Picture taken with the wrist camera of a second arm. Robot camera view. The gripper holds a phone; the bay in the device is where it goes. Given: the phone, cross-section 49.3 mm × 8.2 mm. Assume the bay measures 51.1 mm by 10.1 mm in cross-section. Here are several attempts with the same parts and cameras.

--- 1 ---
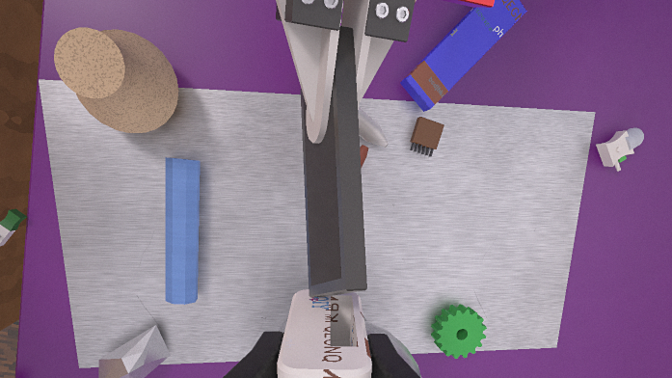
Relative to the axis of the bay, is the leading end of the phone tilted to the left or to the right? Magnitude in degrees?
right, 5 degrees
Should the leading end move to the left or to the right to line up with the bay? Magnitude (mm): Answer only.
right, 4 mm
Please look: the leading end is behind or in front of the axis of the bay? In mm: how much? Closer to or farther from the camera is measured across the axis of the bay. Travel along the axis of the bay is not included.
behind, 1 mm

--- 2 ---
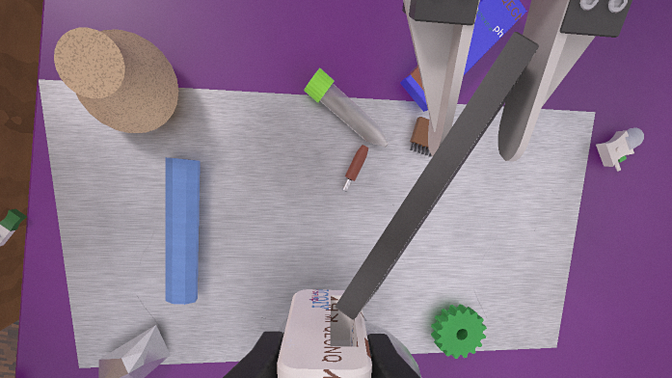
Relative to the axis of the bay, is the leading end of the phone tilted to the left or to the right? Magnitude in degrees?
left, 29 degrees
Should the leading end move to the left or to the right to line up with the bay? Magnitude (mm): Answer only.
left, 6 mm
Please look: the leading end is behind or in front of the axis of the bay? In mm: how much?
in front, 4 mm

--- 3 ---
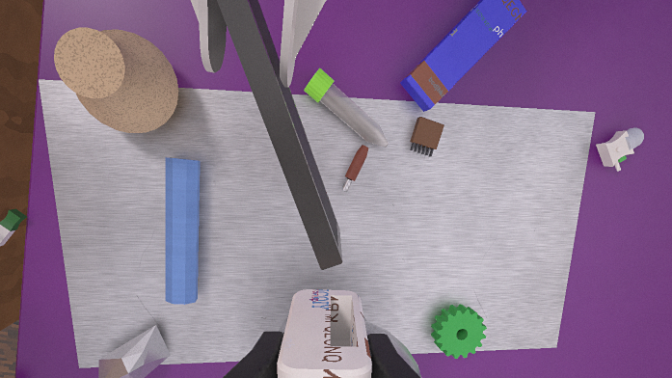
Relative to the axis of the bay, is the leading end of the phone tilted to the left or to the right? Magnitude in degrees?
right, 21 degrees
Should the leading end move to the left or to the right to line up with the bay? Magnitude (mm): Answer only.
right, 5 mm
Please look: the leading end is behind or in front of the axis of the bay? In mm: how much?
behind, 6 mm

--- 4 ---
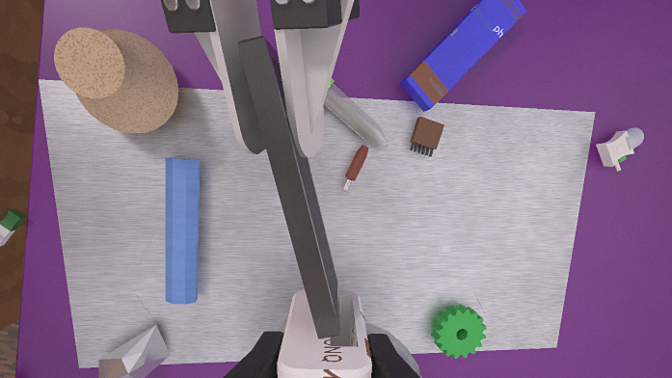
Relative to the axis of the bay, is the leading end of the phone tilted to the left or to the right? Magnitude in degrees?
right, 15 degrees
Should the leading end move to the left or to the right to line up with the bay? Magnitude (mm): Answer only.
right, 5 mm
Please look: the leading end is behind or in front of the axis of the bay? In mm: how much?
behind, 3 mm

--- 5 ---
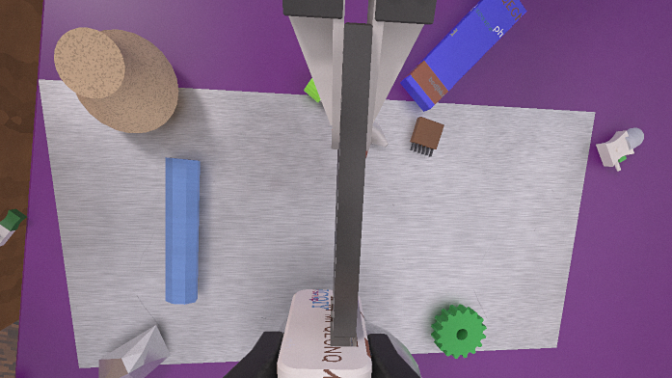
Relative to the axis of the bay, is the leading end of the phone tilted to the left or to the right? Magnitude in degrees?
0 degrees
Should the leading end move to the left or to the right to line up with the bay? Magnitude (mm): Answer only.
0 mm
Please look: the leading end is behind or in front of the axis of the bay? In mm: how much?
0 mm

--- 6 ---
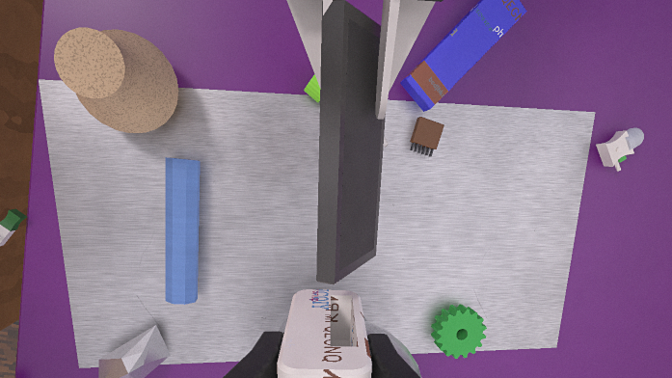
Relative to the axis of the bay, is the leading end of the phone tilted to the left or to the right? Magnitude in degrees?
0 degrees
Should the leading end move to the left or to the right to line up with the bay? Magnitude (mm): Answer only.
left, 2 mm
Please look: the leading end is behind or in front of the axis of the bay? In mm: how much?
behind, 23 mm

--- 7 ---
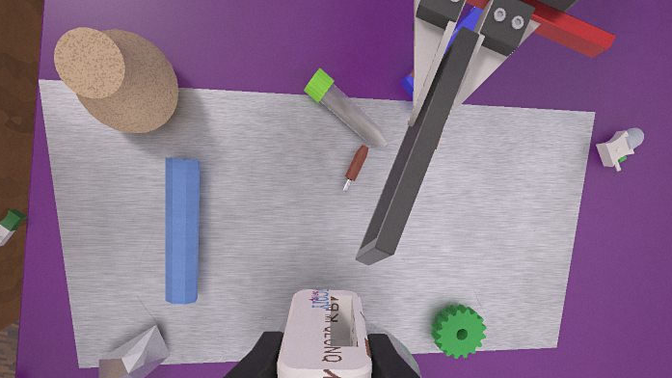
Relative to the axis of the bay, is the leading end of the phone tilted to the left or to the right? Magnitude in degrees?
left, 18 degrees
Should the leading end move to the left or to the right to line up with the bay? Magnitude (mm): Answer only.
left, 11 mm
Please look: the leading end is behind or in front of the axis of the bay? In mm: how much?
behind, 19 mm

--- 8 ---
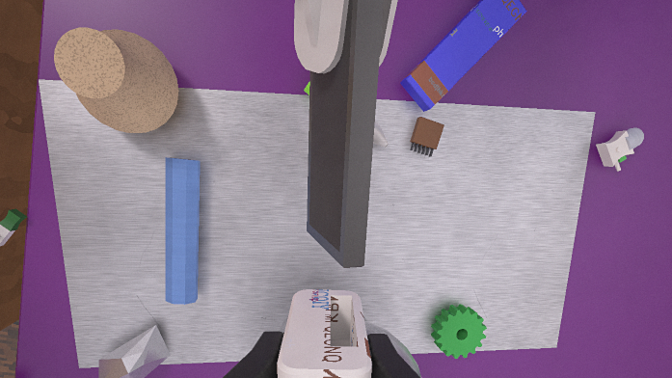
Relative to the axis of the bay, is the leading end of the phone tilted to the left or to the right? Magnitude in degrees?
left, 1 degree
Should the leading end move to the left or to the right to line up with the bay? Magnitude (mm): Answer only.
right, 5 mm
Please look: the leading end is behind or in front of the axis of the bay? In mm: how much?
behind, 7 mm
